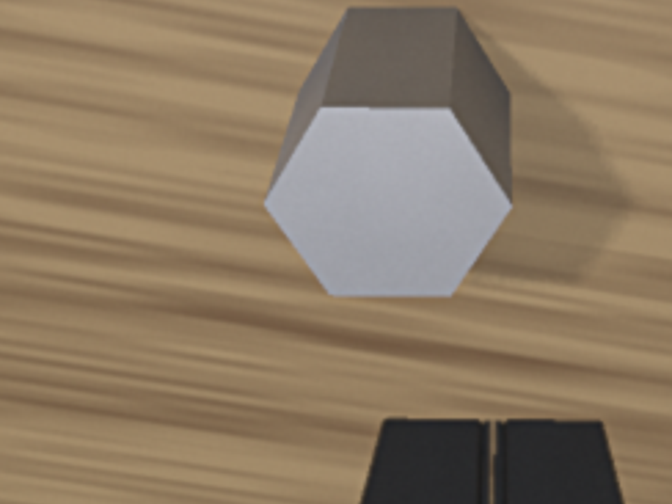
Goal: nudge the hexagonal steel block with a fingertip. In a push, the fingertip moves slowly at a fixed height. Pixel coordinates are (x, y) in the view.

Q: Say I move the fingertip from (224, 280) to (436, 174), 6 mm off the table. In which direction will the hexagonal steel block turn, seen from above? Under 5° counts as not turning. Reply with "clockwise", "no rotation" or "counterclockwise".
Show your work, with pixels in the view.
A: In the view, it goes mostly right.
The center of mass is at (396, 143). Projected to the push's height, it's at (402, 105).
The push's line passes below the center of mass.
Pushing right, below the center of mass, turns it counterclockwise.
Answer: counterclockwise
